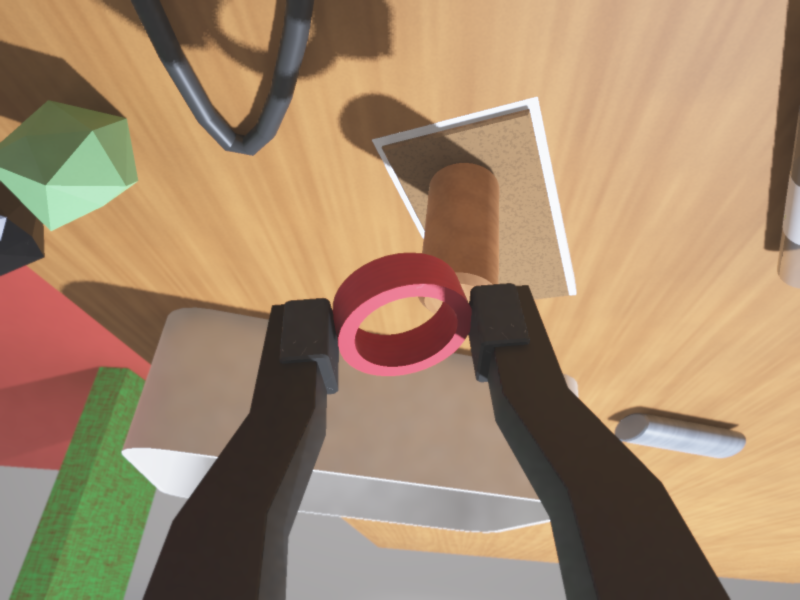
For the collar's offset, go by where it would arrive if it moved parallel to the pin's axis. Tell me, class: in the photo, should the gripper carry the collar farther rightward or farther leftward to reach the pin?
It should carry it farther rightward.
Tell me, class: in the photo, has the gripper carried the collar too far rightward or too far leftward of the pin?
It has carried it too far leftward.
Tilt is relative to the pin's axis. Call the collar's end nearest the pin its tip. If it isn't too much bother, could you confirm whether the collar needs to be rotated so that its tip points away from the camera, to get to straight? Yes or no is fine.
No
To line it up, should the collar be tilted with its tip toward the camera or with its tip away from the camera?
Tilt it 10° with its tip toward the camera.
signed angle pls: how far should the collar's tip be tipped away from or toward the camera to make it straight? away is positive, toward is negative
-10°
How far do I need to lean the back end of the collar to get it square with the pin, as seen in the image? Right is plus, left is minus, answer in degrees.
-19°
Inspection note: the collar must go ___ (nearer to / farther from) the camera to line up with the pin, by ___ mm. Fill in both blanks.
Farther from, 19.5 mm
